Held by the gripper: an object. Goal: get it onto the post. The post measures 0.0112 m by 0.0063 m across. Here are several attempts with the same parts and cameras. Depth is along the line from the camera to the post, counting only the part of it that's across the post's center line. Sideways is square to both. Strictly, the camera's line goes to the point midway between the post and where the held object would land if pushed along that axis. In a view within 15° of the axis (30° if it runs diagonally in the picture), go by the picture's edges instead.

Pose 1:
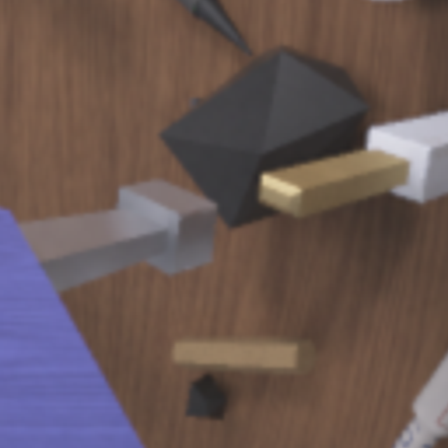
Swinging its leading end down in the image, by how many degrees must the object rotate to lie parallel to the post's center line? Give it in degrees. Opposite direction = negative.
0

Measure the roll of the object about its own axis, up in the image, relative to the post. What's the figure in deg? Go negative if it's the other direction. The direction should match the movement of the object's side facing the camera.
0

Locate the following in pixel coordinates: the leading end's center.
(184, 220)

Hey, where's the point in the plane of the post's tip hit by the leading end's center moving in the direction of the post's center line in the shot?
(275, 197)

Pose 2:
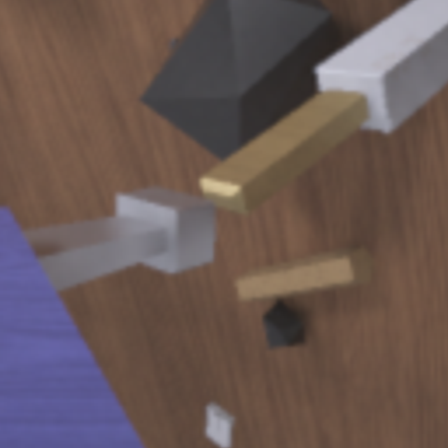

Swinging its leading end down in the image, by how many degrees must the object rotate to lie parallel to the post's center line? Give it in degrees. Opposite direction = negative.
-15

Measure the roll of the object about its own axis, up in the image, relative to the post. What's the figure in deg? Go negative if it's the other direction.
0

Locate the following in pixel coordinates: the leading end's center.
(184, 223)

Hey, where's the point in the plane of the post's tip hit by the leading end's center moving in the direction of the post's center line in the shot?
(217, 199)

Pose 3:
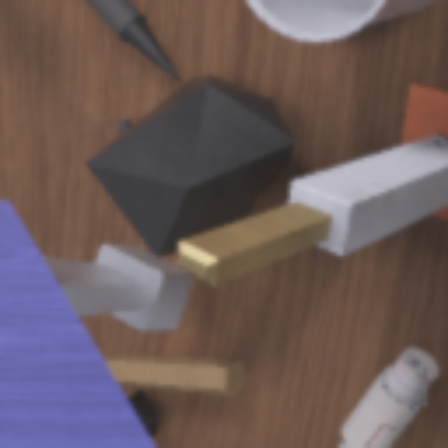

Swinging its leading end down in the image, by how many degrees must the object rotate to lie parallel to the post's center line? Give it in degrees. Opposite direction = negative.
-13

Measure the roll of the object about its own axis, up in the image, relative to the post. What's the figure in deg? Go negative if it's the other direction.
1

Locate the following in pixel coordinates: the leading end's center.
(155, 287)

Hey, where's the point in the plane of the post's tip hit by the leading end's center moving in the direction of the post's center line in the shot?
(201, 270)

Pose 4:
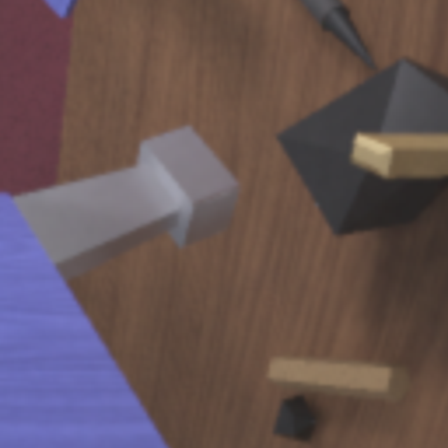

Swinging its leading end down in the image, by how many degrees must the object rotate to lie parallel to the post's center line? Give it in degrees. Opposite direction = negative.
16

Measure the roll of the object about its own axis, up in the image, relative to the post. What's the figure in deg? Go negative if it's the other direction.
-26

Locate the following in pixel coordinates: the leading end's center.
(209, 177)

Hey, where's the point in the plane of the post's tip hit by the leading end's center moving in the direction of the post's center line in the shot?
(376, 172)

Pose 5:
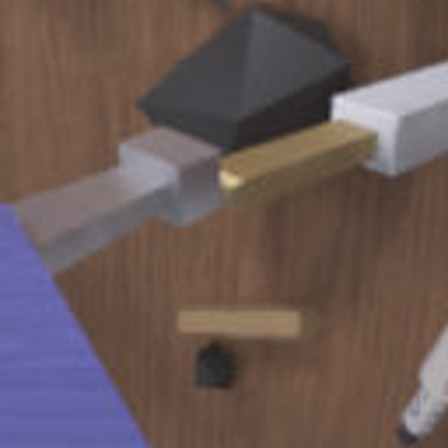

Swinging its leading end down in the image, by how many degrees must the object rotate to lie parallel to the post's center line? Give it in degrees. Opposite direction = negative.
5

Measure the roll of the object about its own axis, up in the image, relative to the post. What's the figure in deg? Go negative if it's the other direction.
0

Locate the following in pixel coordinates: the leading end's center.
(191, 165)

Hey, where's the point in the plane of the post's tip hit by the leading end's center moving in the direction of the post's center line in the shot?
(218, 157)

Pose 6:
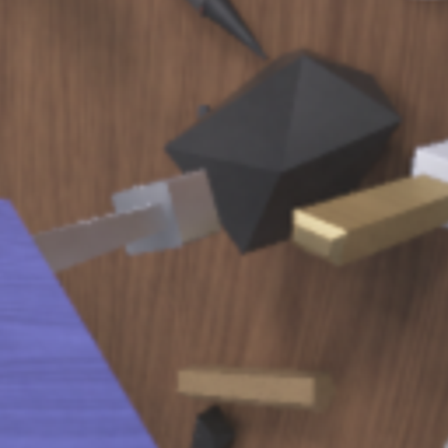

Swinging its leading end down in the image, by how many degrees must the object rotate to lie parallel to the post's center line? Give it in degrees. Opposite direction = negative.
3

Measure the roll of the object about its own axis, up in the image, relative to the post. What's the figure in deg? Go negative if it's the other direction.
27

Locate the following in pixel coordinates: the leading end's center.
(185, 206)

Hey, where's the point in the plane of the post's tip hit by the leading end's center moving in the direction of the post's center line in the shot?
(202, 202)

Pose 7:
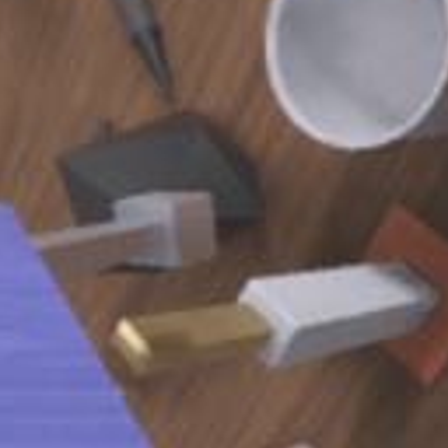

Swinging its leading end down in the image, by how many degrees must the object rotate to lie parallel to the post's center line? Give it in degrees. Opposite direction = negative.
9

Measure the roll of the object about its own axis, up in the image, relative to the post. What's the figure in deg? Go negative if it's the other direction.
34

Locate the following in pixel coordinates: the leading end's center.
(184, 223)

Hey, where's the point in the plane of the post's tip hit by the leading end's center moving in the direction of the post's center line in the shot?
(193, 223)

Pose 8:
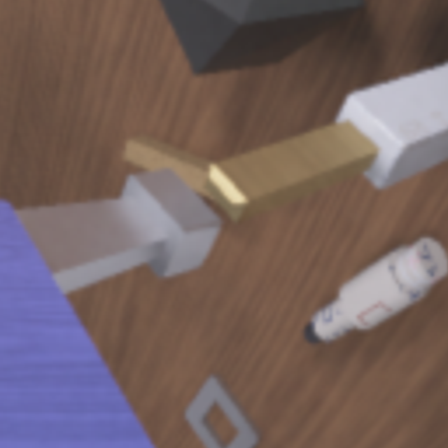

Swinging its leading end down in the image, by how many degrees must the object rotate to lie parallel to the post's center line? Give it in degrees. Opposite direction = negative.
-4

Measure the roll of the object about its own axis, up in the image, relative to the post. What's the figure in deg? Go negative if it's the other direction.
3

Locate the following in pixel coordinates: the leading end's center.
(185, 216)

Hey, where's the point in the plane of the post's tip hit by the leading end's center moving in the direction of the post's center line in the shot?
(224, 202)
